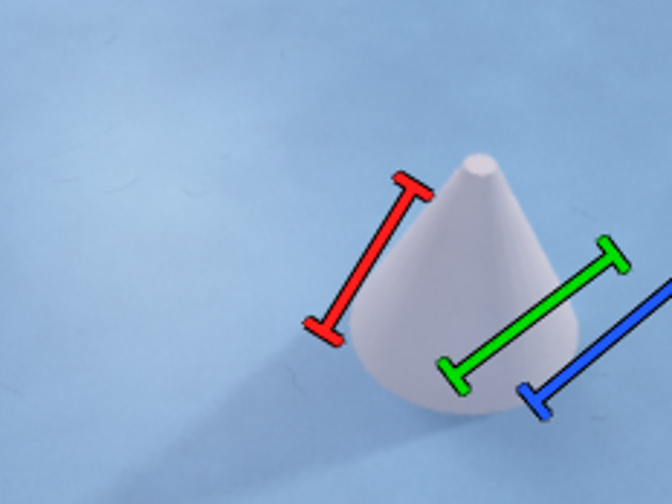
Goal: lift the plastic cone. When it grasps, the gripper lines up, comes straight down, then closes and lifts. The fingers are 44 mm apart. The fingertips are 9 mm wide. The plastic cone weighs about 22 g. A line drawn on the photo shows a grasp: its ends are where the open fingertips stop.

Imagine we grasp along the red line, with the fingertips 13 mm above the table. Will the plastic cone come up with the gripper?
No
